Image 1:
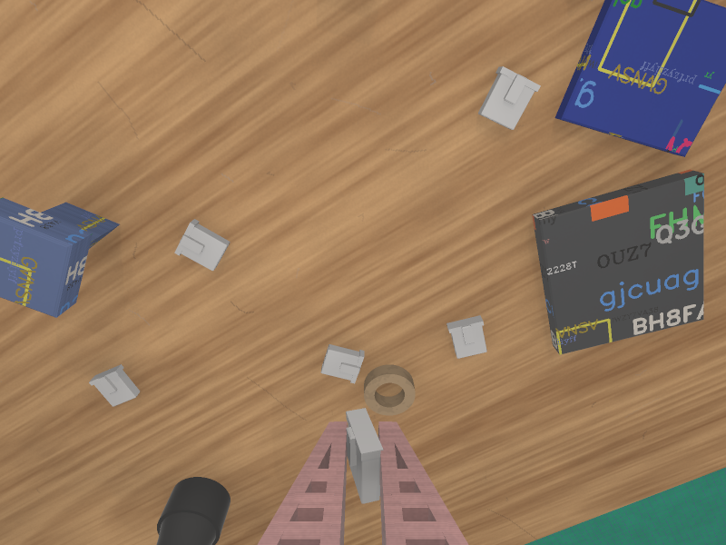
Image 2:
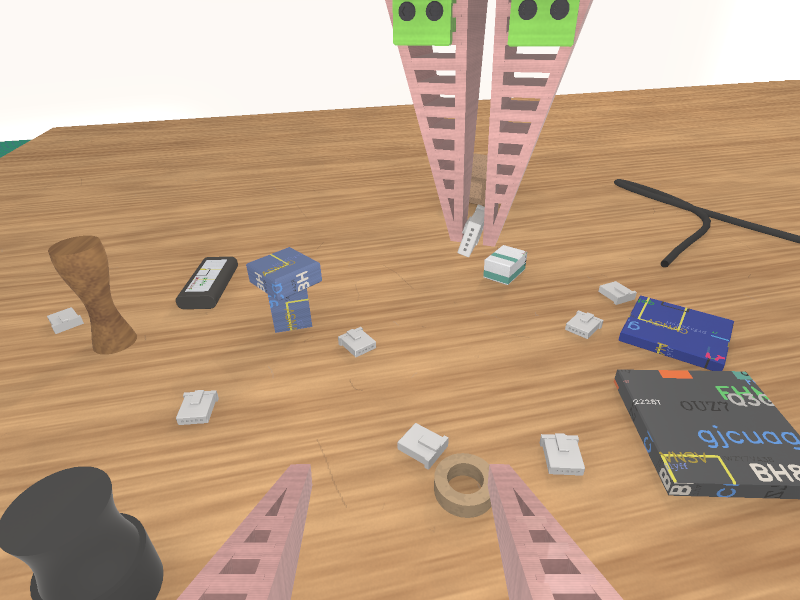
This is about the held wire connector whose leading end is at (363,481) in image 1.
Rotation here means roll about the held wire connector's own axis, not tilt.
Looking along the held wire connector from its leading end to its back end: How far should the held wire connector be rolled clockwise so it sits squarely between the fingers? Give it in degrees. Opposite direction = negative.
-15
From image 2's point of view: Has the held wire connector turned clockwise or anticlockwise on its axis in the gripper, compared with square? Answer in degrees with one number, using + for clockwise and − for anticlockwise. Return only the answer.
15
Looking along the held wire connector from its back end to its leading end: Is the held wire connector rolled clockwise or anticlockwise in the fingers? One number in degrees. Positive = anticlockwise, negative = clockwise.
15
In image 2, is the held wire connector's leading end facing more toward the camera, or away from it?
Toward
